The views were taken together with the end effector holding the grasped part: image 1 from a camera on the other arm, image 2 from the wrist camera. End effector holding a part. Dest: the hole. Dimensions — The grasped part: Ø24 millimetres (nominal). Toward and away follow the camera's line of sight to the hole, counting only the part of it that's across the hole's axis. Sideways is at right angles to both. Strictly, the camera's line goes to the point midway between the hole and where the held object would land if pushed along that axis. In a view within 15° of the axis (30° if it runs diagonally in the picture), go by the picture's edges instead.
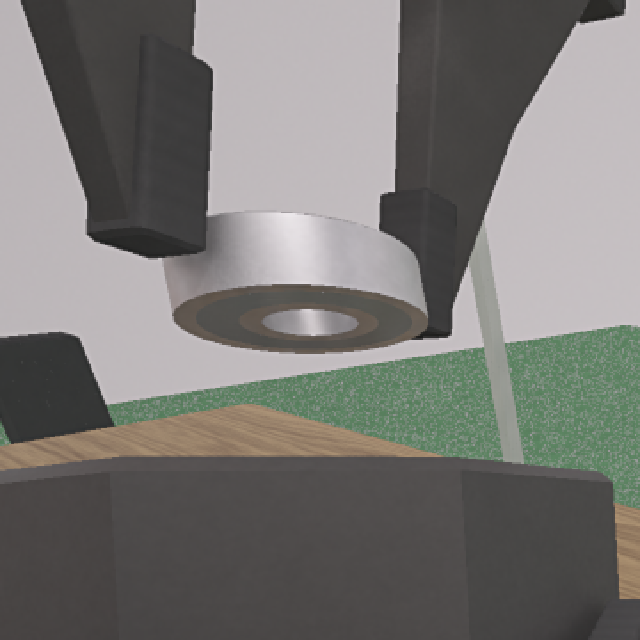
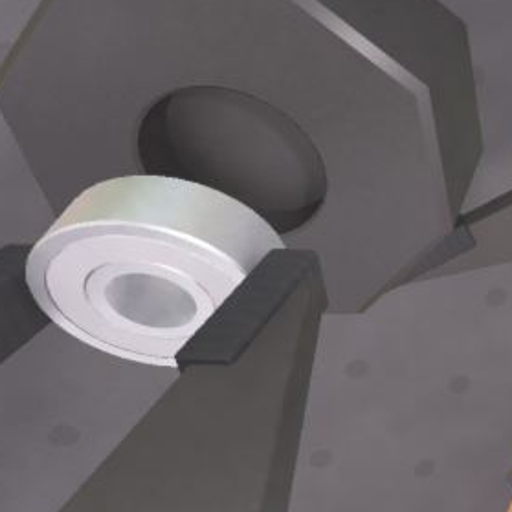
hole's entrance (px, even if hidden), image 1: (347, 482)
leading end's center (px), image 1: (311, 323)
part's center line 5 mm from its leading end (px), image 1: (303, 280)
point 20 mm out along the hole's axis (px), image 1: (338, 315)
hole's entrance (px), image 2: (231, 169)
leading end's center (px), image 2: (182, 253)
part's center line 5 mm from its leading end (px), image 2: (162, 284)
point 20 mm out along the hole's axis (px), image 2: (148, 257)
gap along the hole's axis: 18 mm
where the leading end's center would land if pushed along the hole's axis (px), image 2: (252, 172)
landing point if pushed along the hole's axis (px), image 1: (320, 481)
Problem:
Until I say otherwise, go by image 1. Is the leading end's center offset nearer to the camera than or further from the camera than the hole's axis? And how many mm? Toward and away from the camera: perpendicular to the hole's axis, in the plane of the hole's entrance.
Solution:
nearer, 1 mm
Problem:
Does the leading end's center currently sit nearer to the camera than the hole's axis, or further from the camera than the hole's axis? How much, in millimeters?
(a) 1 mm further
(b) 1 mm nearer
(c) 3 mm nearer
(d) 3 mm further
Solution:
b
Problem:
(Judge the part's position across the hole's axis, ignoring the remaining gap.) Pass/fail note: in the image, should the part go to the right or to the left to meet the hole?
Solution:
To the right
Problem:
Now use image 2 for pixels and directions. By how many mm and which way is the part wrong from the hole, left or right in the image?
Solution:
2 mm right
